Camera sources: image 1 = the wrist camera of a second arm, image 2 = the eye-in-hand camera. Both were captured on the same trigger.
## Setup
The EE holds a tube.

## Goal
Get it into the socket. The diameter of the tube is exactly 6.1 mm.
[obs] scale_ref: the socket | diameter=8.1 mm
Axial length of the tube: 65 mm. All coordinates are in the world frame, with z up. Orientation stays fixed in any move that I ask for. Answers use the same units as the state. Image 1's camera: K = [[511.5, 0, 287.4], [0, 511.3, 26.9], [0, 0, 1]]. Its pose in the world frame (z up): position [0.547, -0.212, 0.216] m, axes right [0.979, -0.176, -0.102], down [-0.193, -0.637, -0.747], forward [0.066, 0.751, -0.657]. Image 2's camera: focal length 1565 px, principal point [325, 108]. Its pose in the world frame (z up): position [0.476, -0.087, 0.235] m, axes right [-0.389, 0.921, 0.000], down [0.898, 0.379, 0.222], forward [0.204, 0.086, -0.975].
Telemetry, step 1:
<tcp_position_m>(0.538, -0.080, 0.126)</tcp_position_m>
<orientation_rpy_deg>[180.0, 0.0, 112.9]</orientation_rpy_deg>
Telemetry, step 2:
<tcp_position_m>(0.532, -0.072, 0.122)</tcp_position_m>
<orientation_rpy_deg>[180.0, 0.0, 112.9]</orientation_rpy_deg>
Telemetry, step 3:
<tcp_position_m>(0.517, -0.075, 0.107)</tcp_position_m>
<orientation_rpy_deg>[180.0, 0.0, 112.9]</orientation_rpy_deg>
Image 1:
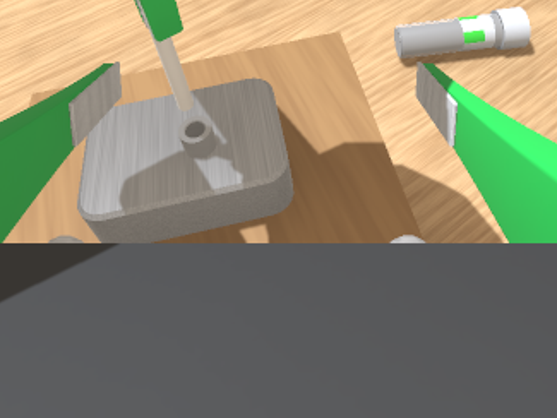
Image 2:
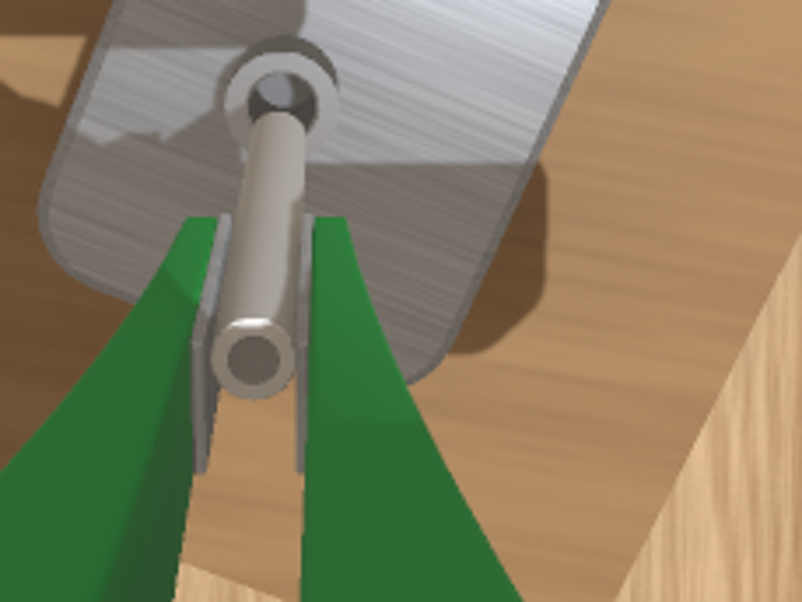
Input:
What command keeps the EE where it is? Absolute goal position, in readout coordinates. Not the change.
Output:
(0.517, -0.075, 0.107)

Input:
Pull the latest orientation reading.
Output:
[180.0, 0.0, 112.9]

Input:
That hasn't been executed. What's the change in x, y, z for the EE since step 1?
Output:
(-0.021, 0.005, -0.019)
